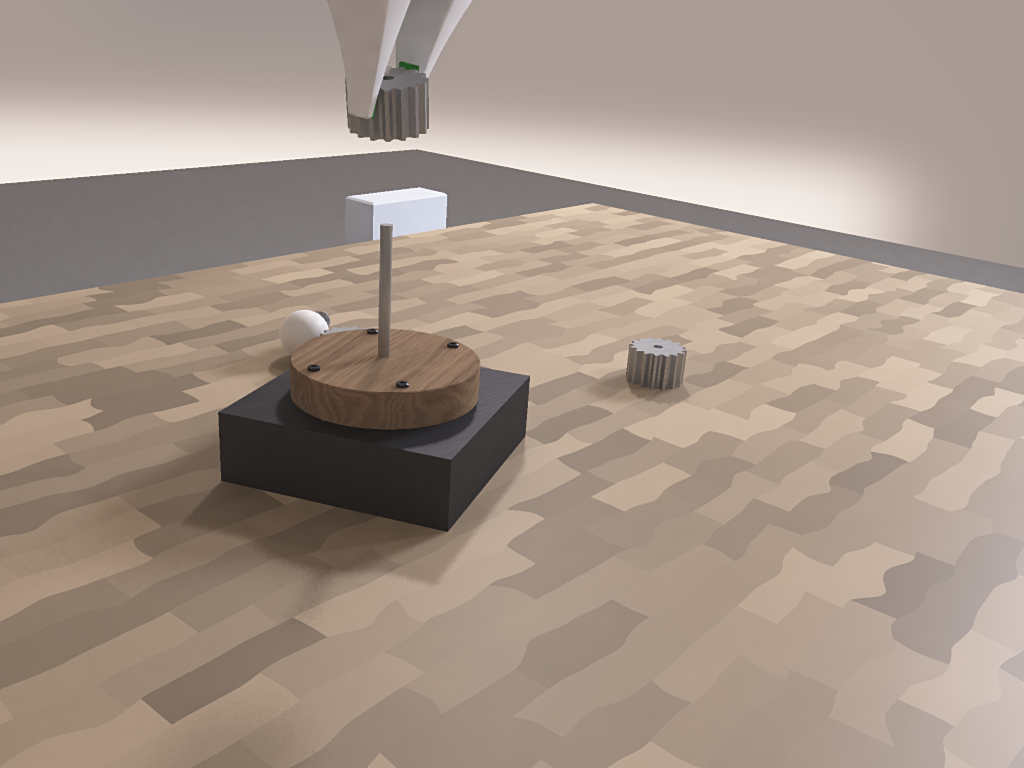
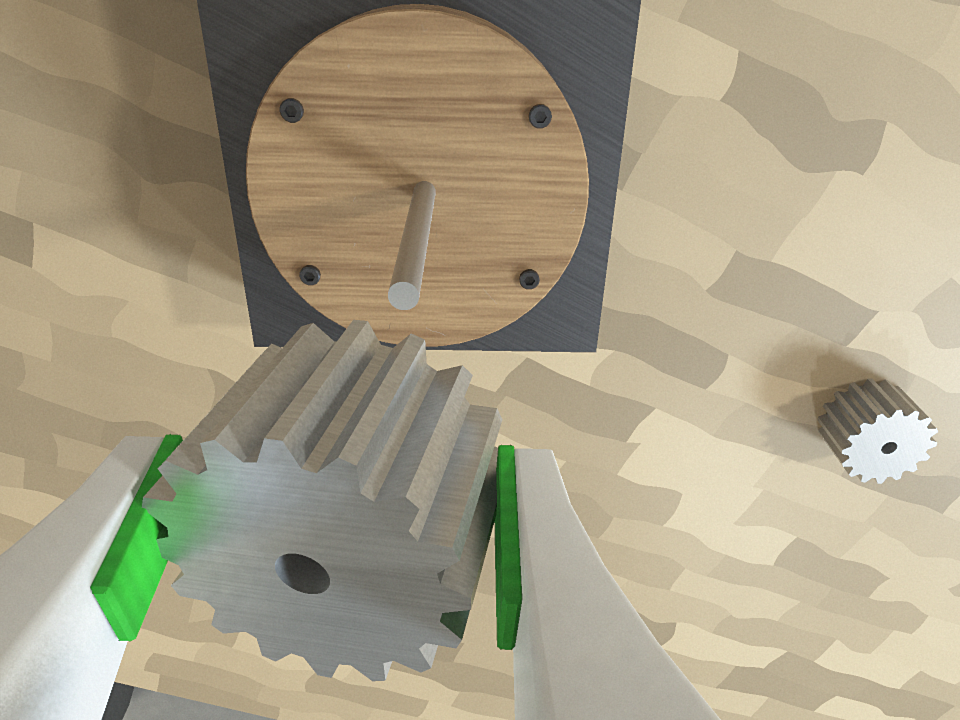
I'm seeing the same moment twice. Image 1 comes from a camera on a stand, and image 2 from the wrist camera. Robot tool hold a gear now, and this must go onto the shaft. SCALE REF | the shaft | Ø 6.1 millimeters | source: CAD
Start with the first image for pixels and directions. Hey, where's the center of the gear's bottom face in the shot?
(388,127)
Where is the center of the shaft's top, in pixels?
(386,224)
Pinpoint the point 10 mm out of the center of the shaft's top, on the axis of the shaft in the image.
(387,204)
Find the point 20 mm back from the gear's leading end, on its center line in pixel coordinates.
(387,84)
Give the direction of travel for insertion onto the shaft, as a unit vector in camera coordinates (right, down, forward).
[-0.07, 0.93, 0.36]
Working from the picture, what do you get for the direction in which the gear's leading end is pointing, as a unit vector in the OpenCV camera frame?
[-0.03, 0.83, 0.55]
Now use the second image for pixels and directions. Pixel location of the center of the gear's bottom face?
(374,440)
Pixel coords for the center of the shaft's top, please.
(403,296)
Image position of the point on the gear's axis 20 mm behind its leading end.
(314,551)
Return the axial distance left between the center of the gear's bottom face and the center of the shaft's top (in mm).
45.5 mm
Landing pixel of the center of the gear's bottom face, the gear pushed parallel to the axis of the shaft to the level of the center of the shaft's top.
(403,296)
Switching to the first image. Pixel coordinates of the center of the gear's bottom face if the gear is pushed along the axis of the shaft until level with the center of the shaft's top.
(386,224)
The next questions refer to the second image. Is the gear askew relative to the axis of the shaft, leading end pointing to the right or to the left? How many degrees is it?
Right, 11.7°
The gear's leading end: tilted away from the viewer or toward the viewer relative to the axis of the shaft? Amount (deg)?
Toward, 5.0°
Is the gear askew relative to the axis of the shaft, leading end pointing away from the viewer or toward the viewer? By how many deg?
Toward, 5.0°
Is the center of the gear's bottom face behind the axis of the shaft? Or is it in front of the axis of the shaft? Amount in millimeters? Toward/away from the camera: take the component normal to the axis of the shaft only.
0.0 mm
